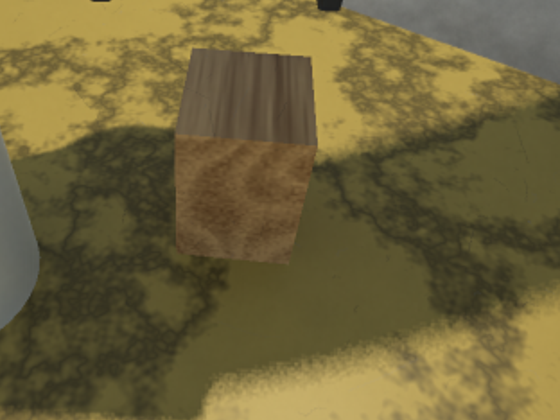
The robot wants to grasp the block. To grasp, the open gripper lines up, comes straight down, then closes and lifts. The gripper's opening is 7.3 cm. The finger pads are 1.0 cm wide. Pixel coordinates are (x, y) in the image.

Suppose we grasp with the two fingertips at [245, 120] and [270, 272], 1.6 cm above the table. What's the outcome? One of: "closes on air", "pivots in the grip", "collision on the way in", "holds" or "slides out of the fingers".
holds
